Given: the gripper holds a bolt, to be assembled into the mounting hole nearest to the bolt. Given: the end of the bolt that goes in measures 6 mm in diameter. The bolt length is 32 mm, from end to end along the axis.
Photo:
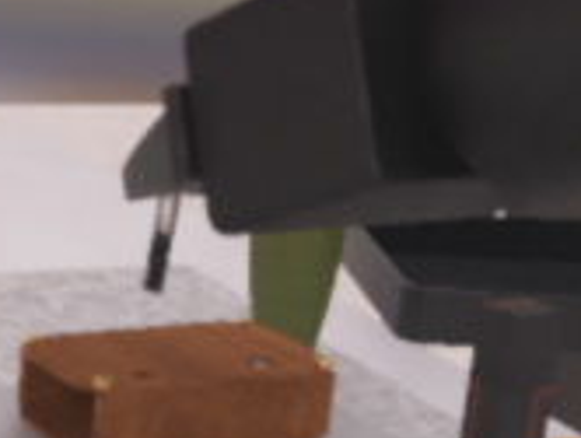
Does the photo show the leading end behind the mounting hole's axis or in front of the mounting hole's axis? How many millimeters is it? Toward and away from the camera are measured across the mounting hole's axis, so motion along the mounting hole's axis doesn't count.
Hard to tell from this view: probably between 3.0 mm in front and 10.0 mm behind. A closer look or another angle would help.
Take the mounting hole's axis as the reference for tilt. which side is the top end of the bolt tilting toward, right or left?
right
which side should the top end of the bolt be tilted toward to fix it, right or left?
left
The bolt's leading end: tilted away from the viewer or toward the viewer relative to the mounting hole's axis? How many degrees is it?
Hard to tell from this view: probably between 23.0° toward and 8.0° away. A closer look or another angle would help.
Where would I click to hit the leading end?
(152, 290)
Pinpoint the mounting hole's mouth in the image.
(143, 372)
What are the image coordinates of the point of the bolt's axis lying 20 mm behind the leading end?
(166, 214)
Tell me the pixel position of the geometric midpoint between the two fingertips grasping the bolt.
(161, 190)
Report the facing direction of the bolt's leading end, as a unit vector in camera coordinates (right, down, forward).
[-0.15, 0.94, 0.31]
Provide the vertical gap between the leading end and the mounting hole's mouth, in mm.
21.5 mm
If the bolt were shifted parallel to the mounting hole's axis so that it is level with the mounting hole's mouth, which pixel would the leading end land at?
(145, 370)
